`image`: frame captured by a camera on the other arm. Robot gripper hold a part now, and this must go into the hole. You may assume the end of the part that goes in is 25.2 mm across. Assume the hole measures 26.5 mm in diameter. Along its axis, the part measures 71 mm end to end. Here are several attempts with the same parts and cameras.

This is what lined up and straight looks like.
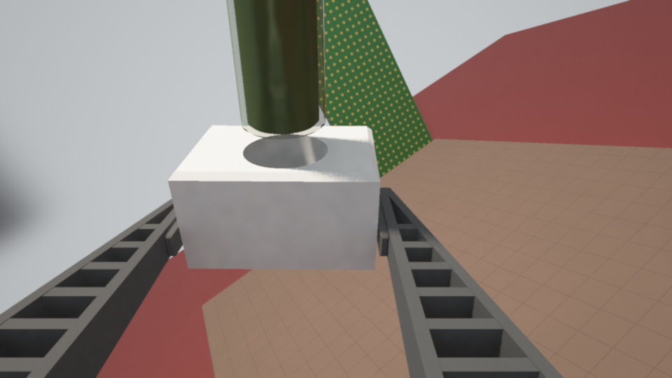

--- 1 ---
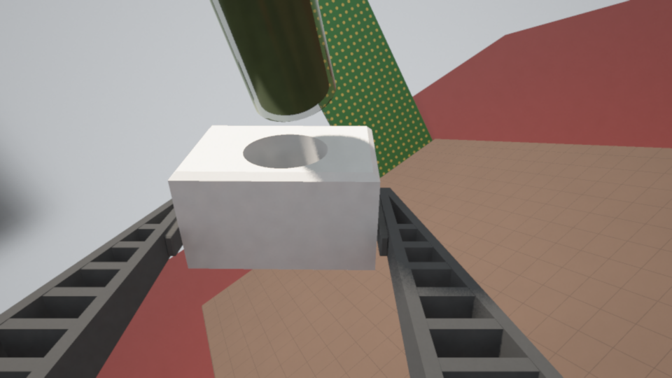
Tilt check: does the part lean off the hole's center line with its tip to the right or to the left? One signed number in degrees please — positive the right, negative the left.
12
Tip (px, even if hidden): x=295, y=96
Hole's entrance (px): x=285, y=149
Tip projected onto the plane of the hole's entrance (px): x=297, y=145

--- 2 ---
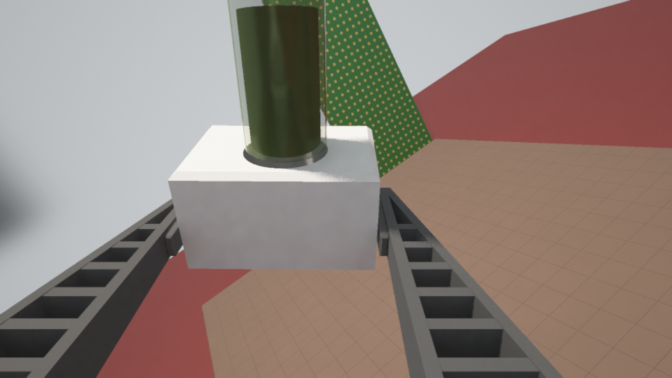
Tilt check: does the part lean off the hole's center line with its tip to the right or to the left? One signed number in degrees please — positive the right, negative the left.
0
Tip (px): x=286, y=146
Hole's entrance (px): x=285, y=149
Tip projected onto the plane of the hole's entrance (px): x=286, y=150

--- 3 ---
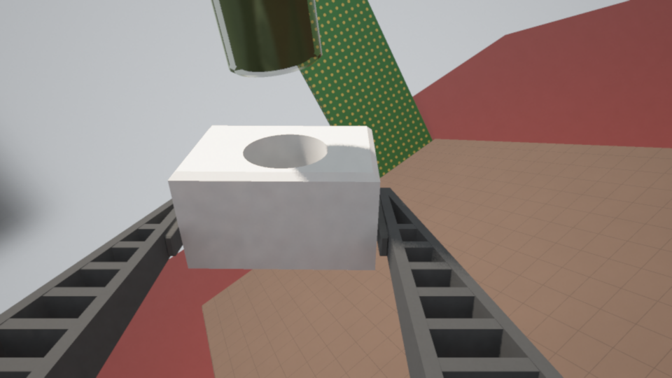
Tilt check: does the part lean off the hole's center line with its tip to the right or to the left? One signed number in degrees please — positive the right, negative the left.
7
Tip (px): x=276, y=63
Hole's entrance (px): x=285, y=149
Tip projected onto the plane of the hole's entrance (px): x=283, y=155

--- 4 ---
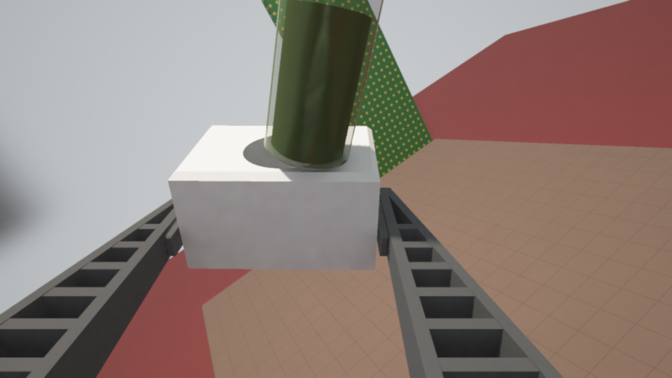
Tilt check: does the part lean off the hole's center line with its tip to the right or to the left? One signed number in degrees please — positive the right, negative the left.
-10
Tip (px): x=306, y=151
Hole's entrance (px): x=285, y=149
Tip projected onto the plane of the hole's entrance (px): x=307, y=158

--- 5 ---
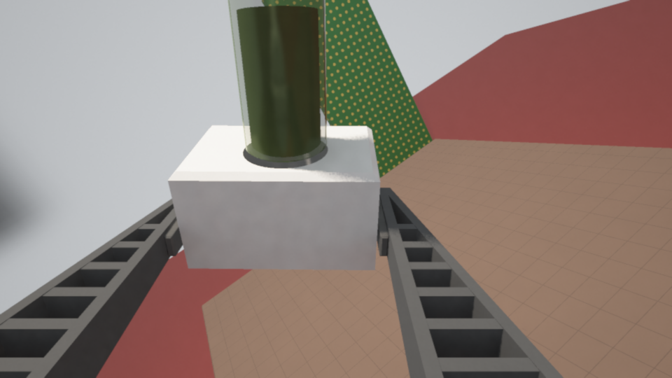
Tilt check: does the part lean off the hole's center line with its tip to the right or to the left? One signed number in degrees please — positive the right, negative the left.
0
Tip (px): x=286, y=146
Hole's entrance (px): x=285, y=149
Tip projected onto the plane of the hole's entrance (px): x=287, y=149

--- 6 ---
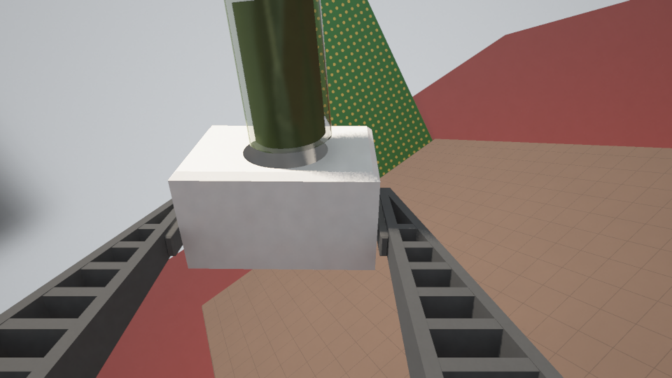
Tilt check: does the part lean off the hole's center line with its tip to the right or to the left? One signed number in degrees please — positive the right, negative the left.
4
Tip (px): x=291, y=140
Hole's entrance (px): x=285, y=149
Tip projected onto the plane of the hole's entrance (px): x=292, y=151

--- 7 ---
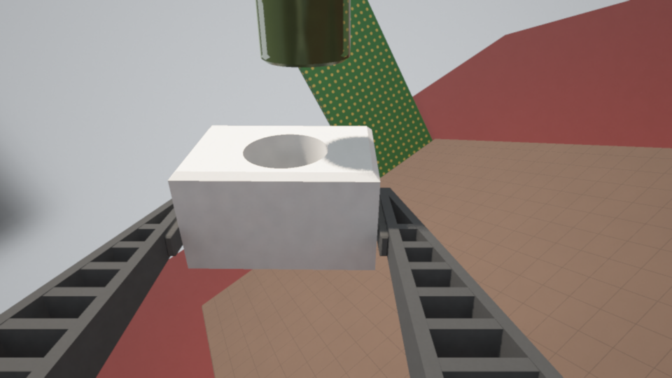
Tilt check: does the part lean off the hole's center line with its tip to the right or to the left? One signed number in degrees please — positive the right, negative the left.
0
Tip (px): x=305, y=59
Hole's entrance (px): x=285, y=149
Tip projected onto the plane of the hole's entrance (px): x=309, y=147
